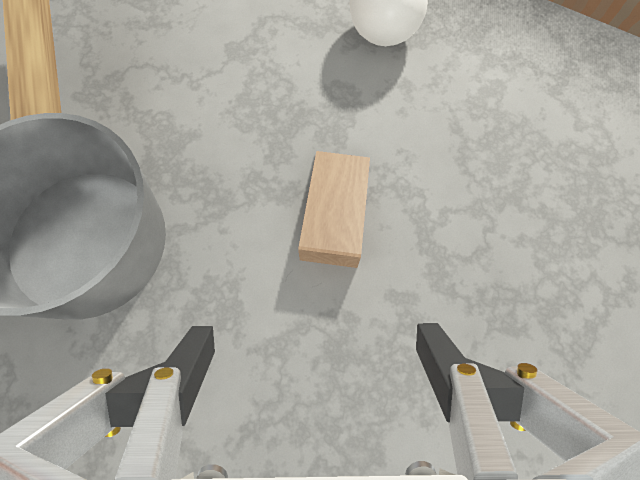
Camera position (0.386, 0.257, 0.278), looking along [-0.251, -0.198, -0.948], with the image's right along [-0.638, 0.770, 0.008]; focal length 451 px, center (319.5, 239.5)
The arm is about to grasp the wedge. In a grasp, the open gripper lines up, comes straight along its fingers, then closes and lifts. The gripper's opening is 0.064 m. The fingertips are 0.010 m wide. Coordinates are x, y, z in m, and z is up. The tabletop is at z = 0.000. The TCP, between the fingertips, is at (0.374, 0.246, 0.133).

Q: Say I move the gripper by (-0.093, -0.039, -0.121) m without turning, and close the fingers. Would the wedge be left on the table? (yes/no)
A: yes
